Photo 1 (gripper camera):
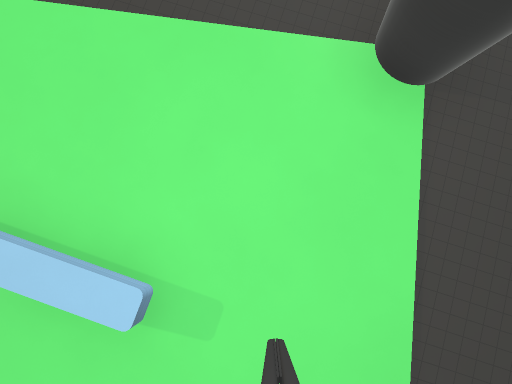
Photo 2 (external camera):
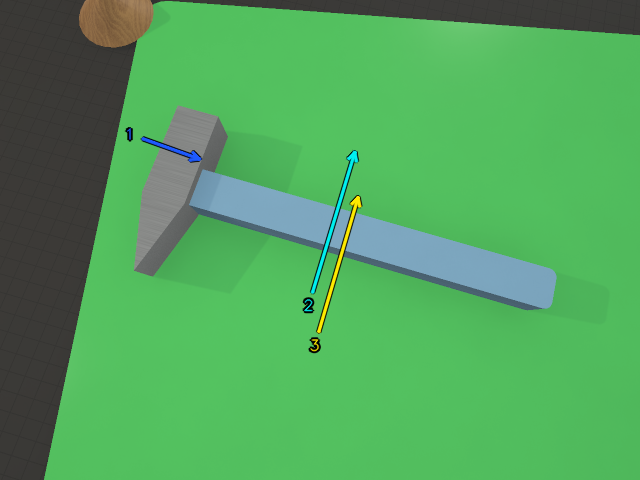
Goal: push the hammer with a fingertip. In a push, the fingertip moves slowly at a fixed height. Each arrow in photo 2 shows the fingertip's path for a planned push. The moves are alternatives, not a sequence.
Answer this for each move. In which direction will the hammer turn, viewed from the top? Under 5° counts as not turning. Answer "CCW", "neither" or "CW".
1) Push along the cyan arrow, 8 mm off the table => CCW
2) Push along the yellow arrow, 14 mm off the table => CCW
